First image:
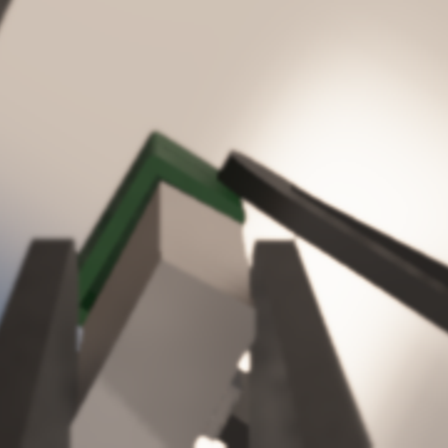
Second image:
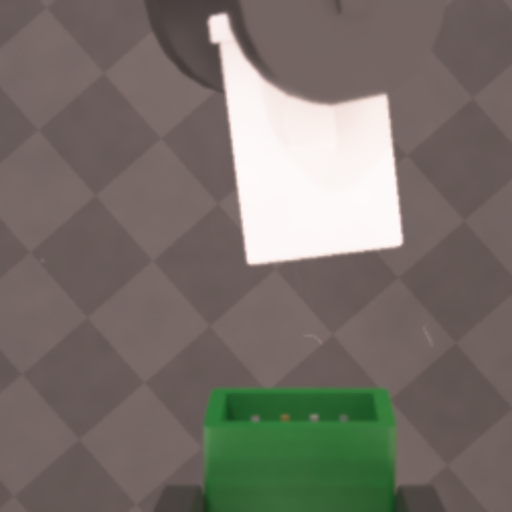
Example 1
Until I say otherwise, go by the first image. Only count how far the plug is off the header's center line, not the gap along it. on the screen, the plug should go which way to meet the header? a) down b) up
a
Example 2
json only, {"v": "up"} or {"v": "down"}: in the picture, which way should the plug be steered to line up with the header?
{"v": "down"}
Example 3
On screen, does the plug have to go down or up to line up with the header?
Down
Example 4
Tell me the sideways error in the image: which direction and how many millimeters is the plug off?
Right, 0.9 mm
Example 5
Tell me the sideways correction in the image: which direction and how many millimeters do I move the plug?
Left, 0.9 mm
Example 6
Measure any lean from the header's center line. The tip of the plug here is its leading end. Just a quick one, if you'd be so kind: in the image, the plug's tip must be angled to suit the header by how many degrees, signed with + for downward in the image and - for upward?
+8°
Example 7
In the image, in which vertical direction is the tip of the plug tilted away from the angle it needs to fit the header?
Up
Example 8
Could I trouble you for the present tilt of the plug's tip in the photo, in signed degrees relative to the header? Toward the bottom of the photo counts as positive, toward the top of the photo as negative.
-8°
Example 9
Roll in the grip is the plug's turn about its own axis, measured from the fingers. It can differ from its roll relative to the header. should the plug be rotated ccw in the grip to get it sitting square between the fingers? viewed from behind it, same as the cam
yes
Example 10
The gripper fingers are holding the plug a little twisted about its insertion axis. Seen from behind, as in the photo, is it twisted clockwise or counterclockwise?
Clockwise
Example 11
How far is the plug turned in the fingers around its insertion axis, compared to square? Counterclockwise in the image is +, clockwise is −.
-28°
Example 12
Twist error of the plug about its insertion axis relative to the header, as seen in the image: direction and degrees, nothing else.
counterclockwise 3°
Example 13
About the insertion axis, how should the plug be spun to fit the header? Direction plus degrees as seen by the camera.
CW 3°
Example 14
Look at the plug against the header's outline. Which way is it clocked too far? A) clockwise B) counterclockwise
B
